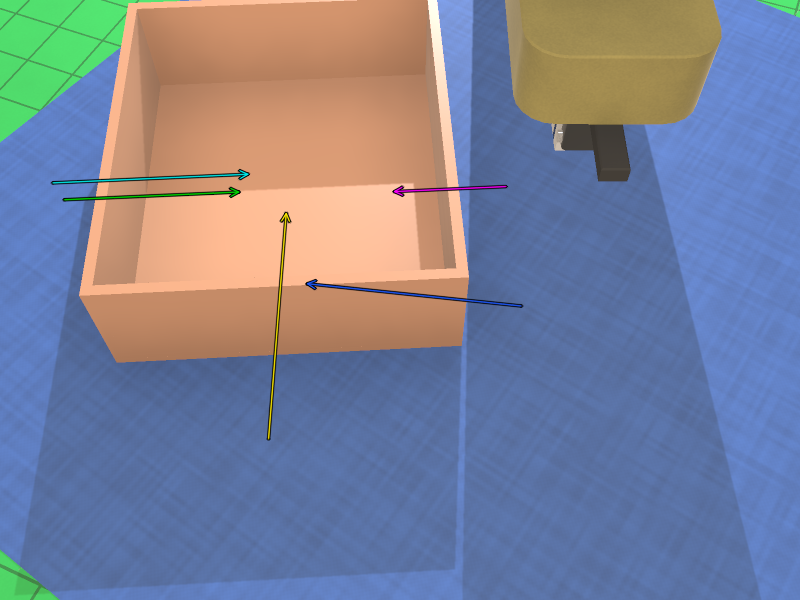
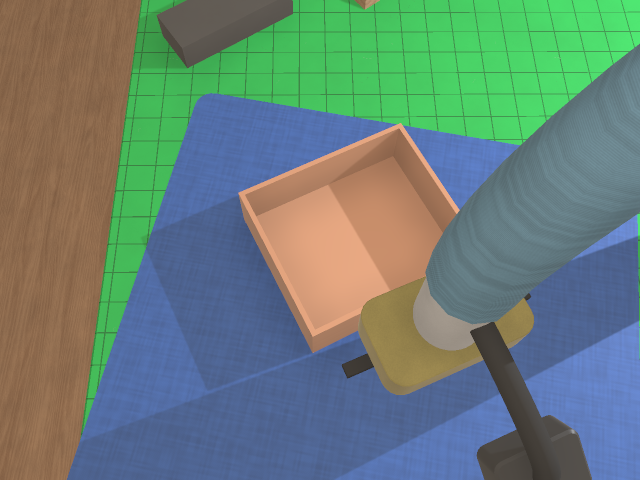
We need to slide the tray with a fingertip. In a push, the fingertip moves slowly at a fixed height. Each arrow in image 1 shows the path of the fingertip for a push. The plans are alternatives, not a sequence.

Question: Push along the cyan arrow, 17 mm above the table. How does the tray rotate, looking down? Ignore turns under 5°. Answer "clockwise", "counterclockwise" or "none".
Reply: none

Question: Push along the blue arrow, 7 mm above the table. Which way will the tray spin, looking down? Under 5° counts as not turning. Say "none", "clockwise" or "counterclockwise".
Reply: clockwise

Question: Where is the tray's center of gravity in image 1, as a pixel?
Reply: [288, 177]
